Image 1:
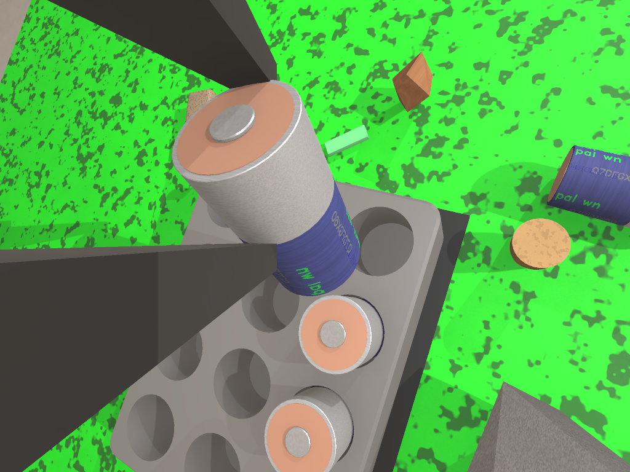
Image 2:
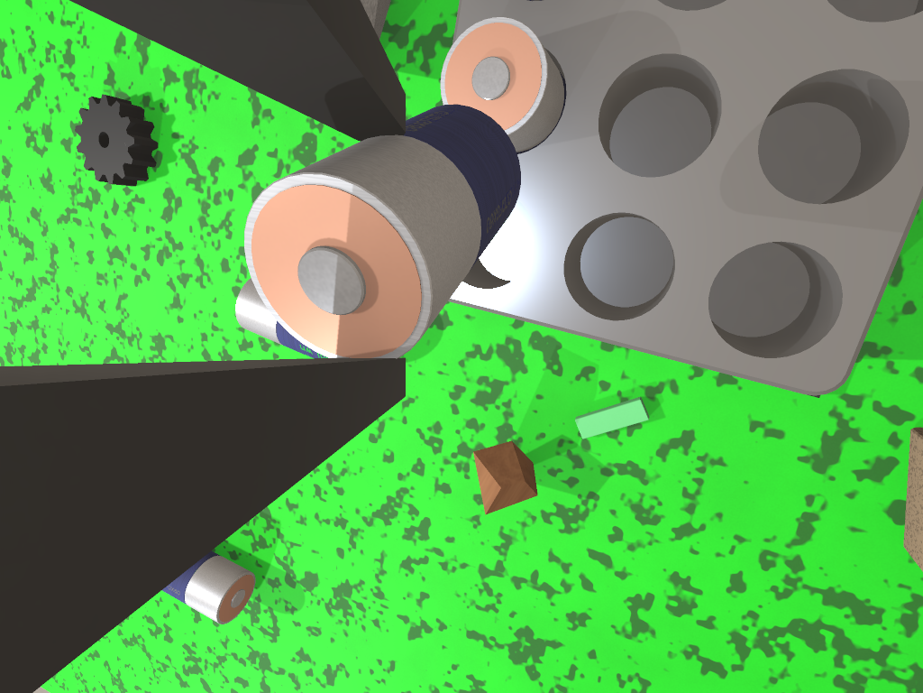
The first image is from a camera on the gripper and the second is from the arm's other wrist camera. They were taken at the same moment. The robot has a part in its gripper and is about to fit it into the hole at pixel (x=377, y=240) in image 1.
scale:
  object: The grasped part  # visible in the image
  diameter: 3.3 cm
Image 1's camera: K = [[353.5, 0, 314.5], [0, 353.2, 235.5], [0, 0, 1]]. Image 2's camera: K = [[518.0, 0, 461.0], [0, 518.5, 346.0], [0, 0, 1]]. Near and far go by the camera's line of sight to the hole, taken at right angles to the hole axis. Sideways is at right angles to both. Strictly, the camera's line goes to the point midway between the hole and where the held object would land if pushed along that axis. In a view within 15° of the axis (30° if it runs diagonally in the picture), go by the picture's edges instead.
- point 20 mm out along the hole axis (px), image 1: (368, 232)
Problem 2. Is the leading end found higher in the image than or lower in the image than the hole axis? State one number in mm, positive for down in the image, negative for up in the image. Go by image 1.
18.4
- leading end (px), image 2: (456, 175)
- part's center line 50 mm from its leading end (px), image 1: (255, 158)
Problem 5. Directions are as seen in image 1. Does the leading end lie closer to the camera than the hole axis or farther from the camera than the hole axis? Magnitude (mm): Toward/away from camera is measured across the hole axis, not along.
farther, 2.3 mm
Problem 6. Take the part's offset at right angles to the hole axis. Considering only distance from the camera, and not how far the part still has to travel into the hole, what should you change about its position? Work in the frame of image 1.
Move it closer to the camera
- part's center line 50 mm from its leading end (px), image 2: (365, 252)
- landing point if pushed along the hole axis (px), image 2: (513, 193)
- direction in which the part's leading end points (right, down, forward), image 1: [0.31, 0.53, 0.79]
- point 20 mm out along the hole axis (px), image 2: (466, 239)
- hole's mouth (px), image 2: (485, 239)
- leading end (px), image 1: (316, 254)
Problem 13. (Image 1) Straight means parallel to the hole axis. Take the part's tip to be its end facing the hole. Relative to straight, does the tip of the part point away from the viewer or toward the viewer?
toward
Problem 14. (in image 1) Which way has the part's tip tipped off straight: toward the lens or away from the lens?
Toward the lens, by 11°.
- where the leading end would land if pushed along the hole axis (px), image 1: (354, 269)
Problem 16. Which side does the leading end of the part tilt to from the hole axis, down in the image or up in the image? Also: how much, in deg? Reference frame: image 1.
down, 18°
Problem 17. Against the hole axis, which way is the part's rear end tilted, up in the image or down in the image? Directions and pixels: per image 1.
up
